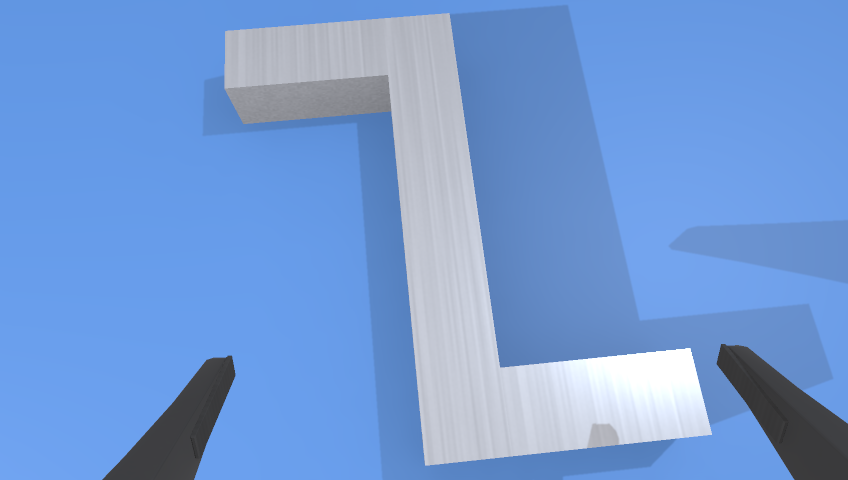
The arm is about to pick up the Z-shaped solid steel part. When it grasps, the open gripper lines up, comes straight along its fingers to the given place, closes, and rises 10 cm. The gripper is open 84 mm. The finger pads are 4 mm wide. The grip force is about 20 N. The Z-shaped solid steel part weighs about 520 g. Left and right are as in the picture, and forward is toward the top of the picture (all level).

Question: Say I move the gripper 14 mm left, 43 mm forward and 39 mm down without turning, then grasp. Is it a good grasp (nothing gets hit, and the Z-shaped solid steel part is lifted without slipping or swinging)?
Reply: Yes.
